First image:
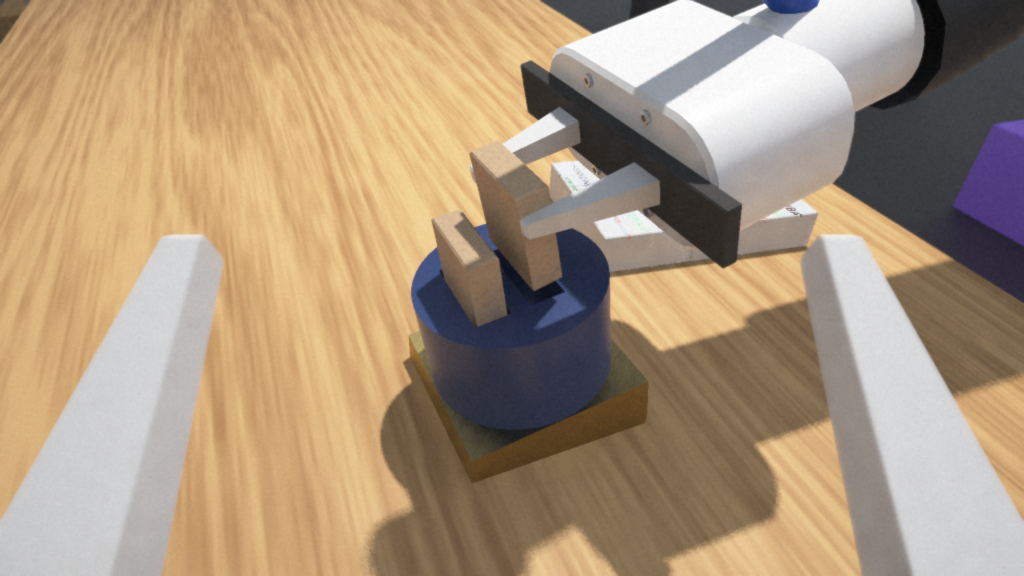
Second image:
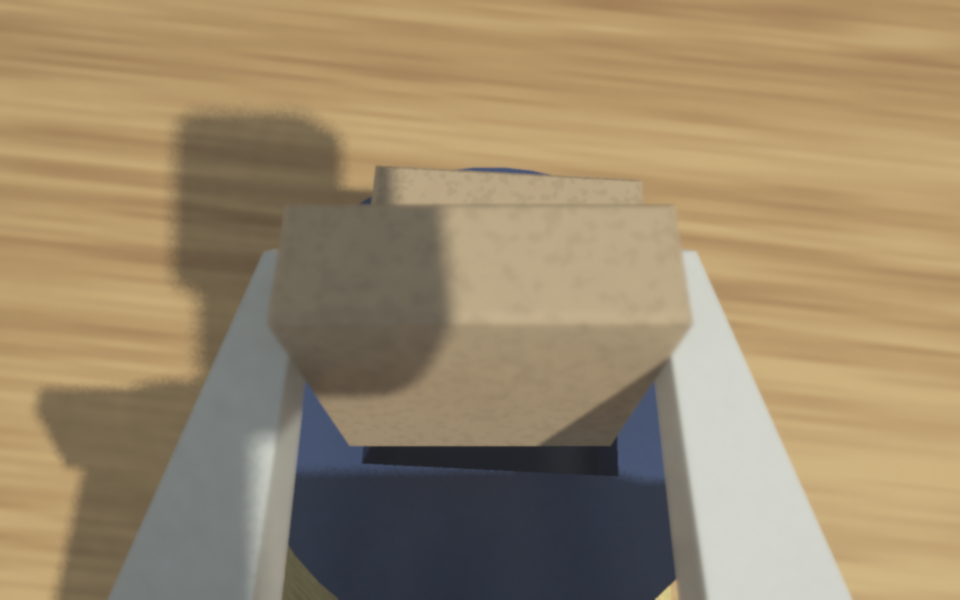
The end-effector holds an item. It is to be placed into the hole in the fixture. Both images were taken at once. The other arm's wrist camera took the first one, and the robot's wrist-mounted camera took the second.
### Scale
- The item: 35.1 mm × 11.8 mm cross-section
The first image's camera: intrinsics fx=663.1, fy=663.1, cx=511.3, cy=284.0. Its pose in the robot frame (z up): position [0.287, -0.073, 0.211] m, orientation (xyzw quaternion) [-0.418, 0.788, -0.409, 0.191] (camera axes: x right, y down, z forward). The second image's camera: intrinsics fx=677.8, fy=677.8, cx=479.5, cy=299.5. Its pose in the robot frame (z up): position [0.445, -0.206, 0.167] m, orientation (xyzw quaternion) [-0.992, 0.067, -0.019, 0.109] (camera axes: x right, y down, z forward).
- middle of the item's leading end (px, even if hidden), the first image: (524, 259)
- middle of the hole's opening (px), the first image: (525, 271)
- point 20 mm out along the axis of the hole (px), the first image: (520, 228)
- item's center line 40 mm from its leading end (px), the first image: (507, 170)
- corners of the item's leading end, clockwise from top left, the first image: (493, 241), (516, 230), (559, 278), (534, 290)
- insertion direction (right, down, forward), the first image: [0.11, 0.76, 0.64]
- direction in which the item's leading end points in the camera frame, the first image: [0.16, 0.71, 0.69]
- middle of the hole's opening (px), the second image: (492, 421)
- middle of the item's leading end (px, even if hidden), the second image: (480, 405)
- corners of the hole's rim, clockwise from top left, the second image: (371, 369), (615, 381), (618, 476), (361, 463)
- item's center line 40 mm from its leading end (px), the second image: (480, 265)
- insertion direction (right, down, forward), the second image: [-0.03, 0.38, 0.93]
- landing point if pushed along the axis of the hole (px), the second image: (478, 417)
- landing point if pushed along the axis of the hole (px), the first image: (526, 274)
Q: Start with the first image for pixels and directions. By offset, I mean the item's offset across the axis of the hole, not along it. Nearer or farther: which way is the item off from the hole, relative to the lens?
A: Nearer
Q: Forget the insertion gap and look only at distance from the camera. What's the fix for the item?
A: Move it away from the camera.
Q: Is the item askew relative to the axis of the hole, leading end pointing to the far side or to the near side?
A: far side
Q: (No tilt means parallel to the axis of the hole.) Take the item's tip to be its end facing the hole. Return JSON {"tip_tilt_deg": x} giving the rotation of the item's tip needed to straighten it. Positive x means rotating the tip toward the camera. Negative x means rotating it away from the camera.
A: {"tip_tilt_deg": 3.4}
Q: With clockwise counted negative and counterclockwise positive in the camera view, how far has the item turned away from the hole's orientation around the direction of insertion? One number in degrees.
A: +2.5°
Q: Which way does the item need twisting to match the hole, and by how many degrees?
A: Clockwise, 2.5°
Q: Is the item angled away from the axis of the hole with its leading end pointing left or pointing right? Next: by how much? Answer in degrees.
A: right, 3.3°
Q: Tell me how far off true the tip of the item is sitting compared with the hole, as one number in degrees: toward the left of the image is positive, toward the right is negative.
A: -3.3°
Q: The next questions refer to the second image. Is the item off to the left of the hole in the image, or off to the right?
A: It's off to the left.
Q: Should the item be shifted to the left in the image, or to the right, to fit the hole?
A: It should be shifted to the right.
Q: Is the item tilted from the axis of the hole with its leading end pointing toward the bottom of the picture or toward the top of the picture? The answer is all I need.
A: down
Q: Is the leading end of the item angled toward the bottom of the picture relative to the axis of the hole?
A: yes
